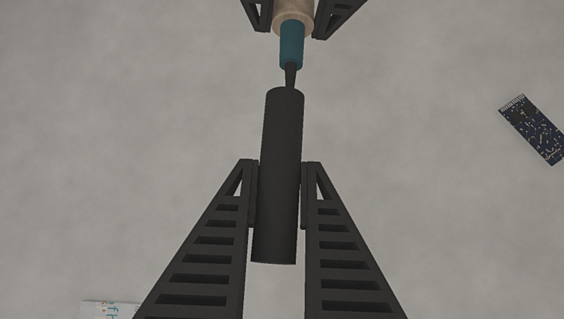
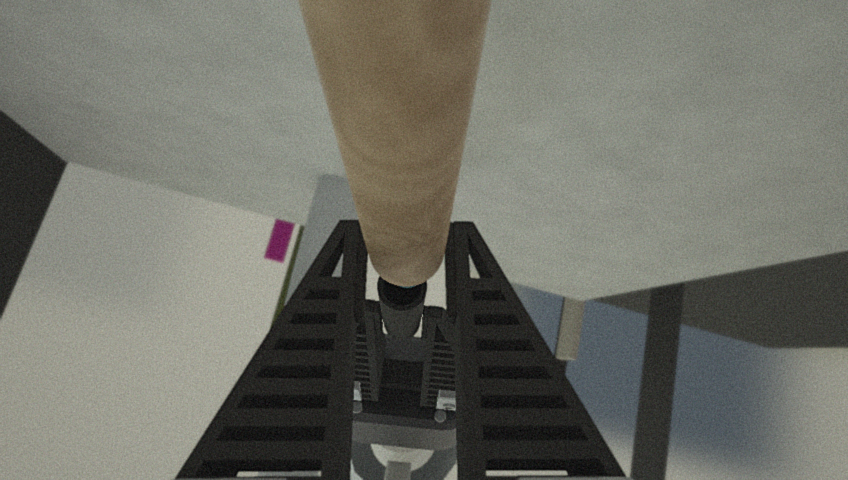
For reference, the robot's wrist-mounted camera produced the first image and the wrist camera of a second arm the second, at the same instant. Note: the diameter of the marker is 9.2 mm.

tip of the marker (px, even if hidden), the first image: (289, 91)
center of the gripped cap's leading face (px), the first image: (285, 96)
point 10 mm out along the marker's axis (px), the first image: (288, 118)
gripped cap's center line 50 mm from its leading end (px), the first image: (274, 246)
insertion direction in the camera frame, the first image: [0.05, -0.94, 0.33]
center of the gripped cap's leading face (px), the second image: (402, 285)
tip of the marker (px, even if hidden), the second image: (407, 281)
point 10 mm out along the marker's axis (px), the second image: (408, 290)
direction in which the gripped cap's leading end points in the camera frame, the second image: [0.04, -0.32, -0.95]
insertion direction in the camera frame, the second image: [0.02, -0.32, -0.95]
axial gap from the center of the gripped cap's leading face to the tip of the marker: 2.1 mm
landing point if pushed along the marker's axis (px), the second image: (402, 283)
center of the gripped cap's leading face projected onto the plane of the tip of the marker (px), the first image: (285, 90)
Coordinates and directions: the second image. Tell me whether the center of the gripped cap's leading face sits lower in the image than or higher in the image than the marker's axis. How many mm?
lower, 0.5 mm
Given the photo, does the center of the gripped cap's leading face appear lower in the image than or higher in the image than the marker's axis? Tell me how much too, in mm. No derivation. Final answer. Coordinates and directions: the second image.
lower, 0.5 mm
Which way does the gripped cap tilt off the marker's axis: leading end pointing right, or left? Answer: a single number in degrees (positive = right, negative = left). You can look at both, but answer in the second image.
1
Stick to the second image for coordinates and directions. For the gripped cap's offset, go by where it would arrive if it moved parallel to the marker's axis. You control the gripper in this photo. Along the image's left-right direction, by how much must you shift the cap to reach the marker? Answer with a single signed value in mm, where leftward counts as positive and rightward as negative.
-1.5 mm
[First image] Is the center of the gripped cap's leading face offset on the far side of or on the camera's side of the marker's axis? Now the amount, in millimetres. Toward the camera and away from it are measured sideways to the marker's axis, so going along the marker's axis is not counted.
camera's side, 0.6 mm
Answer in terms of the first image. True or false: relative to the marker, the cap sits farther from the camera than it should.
False
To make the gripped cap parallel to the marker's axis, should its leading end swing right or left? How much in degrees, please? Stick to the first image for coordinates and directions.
left, 1°
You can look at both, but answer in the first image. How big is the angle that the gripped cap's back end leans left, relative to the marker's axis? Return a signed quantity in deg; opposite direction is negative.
1
